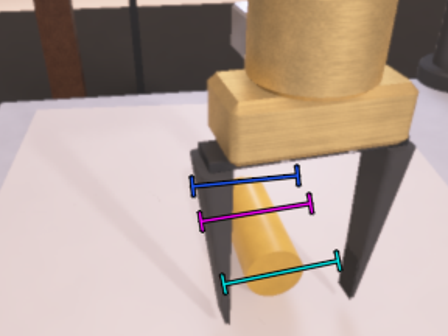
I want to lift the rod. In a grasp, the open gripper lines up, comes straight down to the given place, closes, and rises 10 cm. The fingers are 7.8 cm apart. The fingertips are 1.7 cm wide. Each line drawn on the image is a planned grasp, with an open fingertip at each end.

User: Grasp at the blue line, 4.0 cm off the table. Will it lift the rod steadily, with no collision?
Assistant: No.
